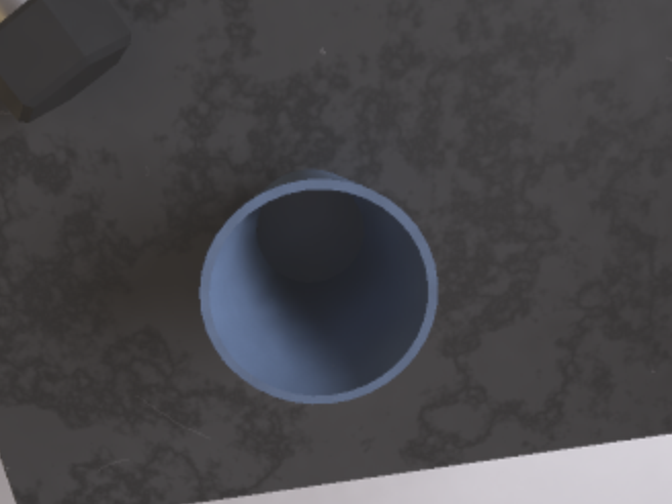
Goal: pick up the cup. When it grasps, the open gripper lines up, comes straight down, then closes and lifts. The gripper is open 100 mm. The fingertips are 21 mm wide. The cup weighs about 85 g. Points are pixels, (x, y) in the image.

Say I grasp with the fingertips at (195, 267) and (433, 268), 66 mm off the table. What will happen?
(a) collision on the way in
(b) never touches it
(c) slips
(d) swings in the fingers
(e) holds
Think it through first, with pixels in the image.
Way in: clear.
The fingers overlap it by 39 mm from their tips.
Width at the pads: 86 mm
Once gripped, the pads press on it head-on.
Weight: about 85 g
Center of mass: (313, 256), 1 mm horizontally from the middle of where it's gripped
The pads can hold that.
Answer: e
